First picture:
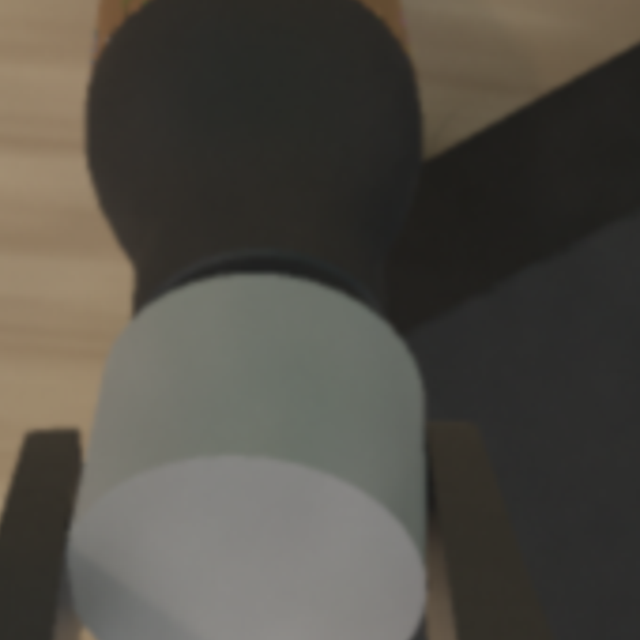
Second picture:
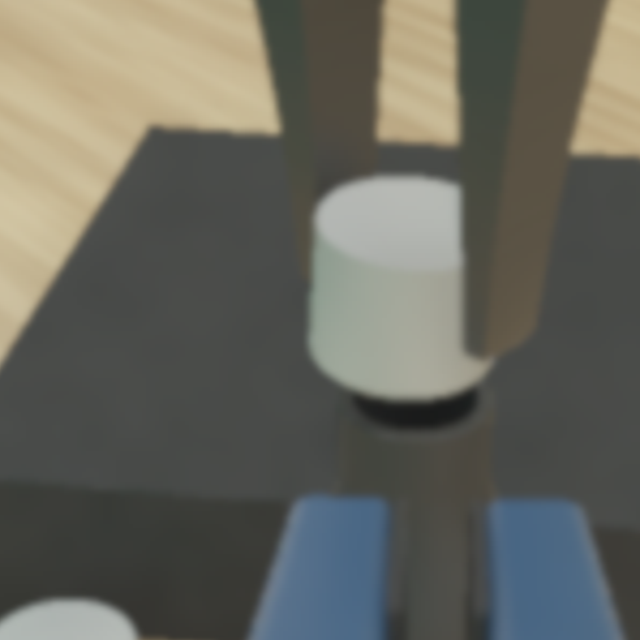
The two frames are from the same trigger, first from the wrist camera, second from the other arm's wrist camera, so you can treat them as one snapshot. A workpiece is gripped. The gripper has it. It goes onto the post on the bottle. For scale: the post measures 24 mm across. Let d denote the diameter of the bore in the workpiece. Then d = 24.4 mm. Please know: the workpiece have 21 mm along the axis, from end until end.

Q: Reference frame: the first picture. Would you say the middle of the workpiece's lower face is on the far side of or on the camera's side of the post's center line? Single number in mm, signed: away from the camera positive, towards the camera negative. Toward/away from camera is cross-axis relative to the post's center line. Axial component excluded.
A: -3.5
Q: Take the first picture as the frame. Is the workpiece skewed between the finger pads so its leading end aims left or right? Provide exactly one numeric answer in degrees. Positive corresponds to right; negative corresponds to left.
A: +4
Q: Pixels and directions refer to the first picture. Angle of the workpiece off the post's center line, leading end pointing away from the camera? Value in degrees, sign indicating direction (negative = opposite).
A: 0
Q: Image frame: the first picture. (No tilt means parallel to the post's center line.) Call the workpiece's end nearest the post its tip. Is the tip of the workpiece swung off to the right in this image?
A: Yes.
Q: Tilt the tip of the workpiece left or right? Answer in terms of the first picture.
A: Left
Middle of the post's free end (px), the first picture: (261, 359)
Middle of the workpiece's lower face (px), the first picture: (262, 402)
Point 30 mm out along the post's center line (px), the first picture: (267, 604)
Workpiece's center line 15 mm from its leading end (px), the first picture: (250, 528)
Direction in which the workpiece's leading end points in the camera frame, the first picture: [0.11, -0.76, 0.64]
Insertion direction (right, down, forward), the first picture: [0.03, -0.76, 0.65]
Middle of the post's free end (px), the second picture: (415, 396)
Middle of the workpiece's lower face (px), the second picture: (401, 347)
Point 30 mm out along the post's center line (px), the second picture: (418, 220)
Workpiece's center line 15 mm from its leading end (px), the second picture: (408, 261)
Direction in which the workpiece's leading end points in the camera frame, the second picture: [-0.08, 0.83, 0.55]
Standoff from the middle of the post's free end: 10.0 mm
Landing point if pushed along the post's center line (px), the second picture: (400, 405)
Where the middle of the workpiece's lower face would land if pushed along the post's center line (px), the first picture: (260, 329)
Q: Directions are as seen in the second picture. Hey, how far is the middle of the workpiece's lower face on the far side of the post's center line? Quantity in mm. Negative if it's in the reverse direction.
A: -2.6
